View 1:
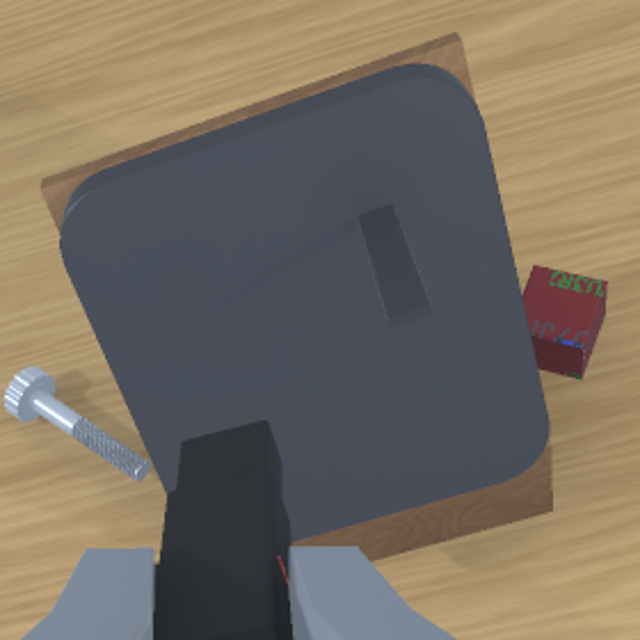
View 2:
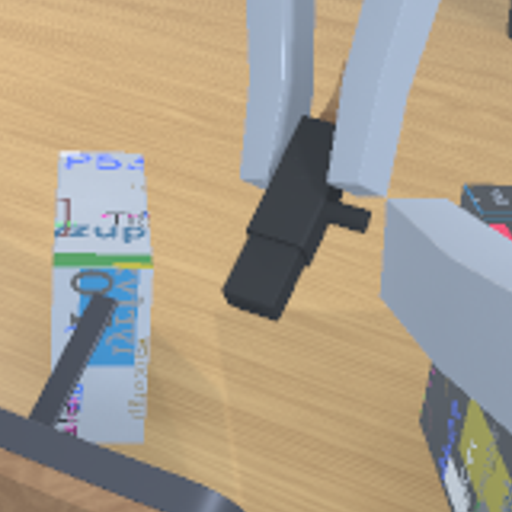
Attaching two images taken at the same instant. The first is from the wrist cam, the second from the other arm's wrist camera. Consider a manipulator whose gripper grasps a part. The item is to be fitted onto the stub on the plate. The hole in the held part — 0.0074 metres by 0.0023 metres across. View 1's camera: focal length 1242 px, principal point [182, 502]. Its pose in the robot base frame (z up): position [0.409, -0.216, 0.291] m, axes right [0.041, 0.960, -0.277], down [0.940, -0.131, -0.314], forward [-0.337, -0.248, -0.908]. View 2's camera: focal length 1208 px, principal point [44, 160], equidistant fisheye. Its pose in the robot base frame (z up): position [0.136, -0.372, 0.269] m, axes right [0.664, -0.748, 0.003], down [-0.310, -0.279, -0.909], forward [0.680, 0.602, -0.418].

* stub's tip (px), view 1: [410, 316]
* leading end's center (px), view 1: [231, 452]
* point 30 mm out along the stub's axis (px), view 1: [447, 425]
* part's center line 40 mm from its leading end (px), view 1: [223, 625]
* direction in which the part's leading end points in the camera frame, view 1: [0.06, -0.55, 0.83]
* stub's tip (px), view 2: [106, 297]
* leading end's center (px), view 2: [249, 306]
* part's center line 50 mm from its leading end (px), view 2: [334, 129]
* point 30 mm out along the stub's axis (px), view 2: [160, 191]
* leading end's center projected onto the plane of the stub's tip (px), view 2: [230, 348]
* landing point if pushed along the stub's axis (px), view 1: [229, 413]

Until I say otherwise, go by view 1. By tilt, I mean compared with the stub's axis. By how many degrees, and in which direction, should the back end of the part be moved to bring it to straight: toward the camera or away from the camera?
3°, away from the camera

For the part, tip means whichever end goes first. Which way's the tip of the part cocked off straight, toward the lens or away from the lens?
Away

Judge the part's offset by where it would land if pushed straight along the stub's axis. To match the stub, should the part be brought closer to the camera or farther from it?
Closer

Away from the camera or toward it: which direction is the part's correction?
Toward the camera.

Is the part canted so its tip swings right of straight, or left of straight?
Right

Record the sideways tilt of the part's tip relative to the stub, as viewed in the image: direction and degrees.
Right, 3°

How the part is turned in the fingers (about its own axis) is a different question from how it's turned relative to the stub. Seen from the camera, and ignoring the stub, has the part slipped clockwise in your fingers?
No

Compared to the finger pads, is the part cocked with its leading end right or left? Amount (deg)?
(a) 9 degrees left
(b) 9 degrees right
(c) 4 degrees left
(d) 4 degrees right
d

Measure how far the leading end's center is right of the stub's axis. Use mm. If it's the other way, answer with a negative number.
-29.2

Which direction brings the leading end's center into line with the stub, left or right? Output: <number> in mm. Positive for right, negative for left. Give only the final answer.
29.2

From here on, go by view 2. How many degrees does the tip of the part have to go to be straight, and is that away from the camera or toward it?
4°, toward the camera

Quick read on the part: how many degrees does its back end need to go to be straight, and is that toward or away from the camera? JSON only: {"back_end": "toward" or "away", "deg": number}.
{"back_end": "away", "deg": 4}
